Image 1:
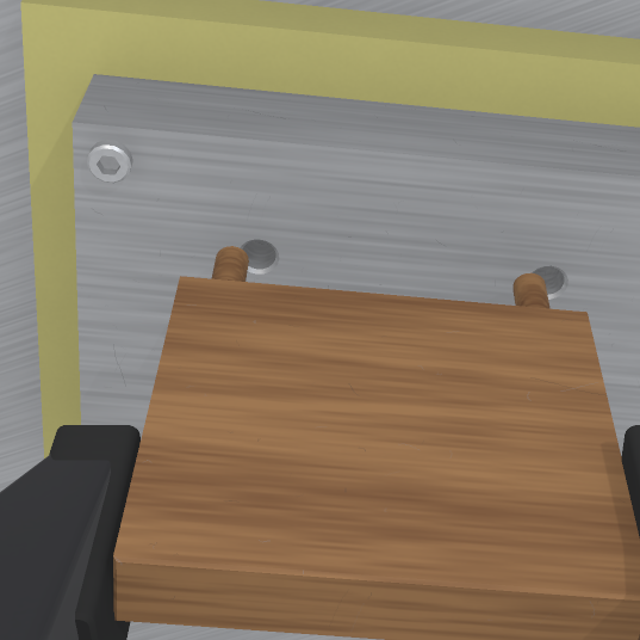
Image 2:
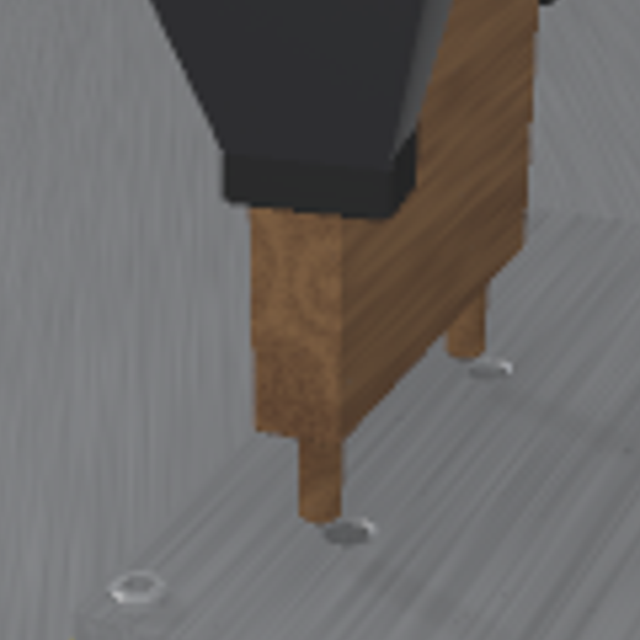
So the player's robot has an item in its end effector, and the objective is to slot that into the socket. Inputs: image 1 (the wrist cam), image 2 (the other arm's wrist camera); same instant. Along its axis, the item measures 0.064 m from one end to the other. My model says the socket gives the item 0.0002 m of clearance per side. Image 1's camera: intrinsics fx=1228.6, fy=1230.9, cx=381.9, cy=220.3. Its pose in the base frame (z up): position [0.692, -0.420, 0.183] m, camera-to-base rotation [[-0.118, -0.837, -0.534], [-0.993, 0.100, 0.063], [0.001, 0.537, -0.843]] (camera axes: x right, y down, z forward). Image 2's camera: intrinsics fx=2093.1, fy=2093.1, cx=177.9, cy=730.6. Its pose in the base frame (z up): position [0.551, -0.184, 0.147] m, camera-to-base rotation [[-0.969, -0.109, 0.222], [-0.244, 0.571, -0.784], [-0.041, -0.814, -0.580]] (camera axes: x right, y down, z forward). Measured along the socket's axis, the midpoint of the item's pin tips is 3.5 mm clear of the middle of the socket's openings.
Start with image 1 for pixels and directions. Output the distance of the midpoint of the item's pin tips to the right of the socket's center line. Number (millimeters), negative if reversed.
-3.4
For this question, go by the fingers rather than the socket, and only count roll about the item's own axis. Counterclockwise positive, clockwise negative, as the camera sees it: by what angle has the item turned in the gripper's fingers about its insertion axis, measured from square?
-6°
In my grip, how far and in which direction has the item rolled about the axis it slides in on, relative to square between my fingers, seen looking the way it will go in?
6° clockwise
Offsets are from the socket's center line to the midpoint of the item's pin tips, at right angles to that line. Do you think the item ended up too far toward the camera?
Yes
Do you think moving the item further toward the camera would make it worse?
Yes
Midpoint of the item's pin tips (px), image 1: (381, 271)
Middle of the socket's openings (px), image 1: (403, 270)
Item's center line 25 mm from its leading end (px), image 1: (381, 377)
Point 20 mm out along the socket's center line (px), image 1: (406, 350)
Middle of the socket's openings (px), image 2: (422, 445)
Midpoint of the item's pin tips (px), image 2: (397, 429)
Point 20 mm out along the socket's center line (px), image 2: (426, 291)
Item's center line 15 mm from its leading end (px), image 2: (399, 313)
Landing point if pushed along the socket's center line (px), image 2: (396, 455)
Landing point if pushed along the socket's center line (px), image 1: (381, 258)
